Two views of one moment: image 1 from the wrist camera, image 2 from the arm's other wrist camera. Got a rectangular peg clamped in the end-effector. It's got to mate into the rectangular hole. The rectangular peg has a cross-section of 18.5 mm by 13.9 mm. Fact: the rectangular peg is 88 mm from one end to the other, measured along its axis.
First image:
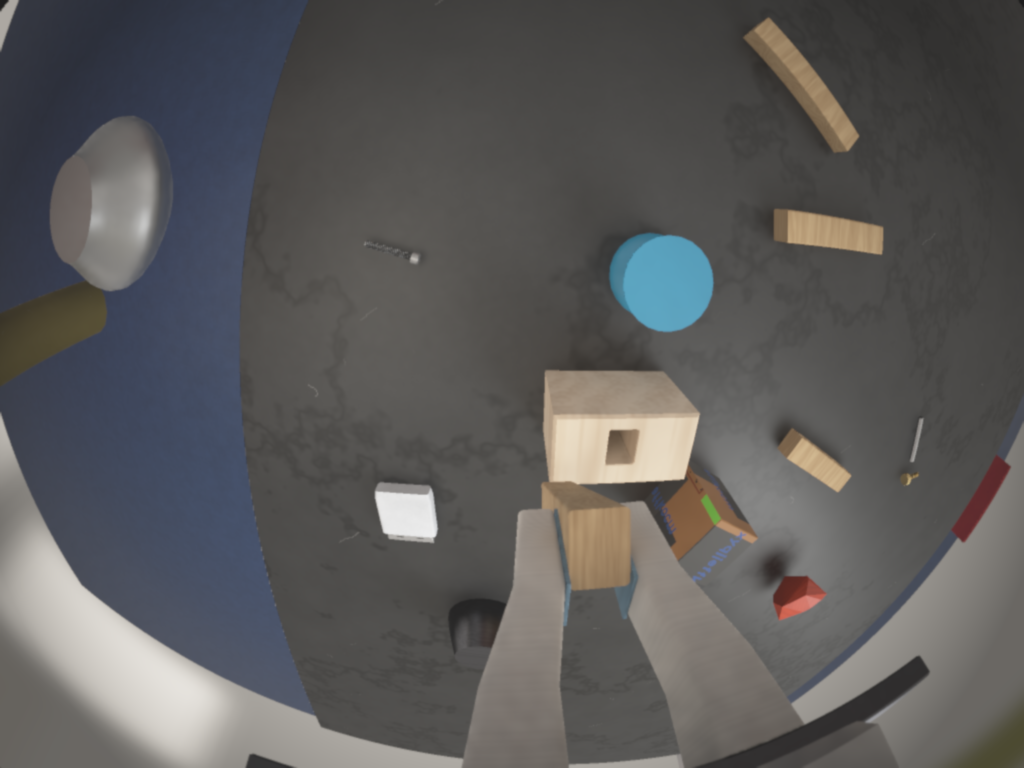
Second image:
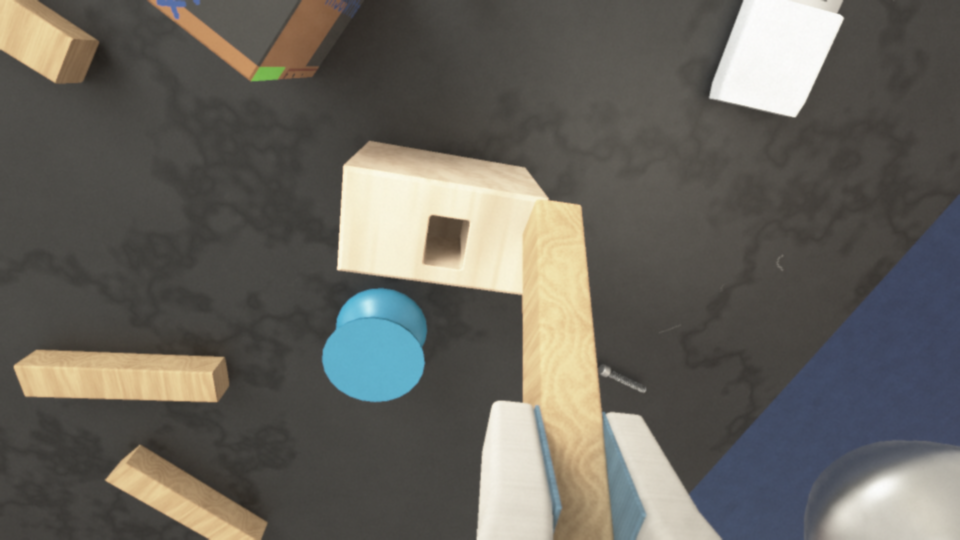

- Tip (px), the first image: [557, 502]
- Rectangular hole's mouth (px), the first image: [621, 447]
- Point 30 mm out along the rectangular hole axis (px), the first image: [638, 488]
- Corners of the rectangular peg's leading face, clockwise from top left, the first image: [541, 482], [573, 480], [573, 522], [542, 523]
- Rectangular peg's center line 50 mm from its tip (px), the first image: [574, 521]
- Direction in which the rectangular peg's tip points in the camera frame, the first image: [0.00, 0.16, 0.99]
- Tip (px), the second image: [550, 221]
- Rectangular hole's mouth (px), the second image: [446, 243]
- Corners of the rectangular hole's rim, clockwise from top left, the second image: [429, 214], [470, 221], [461, 270], [422, 265]
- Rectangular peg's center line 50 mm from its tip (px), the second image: [558, 378]
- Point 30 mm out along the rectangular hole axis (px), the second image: [445, 280]
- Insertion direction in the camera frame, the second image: [-0.06, -0.41, 0.91]
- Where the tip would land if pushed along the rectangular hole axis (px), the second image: [540, 207]
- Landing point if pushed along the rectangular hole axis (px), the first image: [555, 480]

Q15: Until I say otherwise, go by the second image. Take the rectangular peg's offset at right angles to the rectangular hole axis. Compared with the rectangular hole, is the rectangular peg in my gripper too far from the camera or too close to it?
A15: It's too close to the camera.

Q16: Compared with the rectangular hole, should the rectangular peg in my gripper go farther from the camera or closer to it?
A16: It should go farther from the camera.

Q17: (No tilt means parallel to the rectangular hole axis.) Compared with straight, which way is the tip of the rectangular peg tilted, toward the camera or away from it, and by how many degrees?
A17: Toward the camera, 30°

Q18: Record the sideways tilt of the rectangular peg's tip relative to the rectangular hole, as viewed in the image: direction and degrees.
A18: Right, 14°

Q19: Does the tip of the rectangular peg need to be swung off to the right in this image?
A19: No.
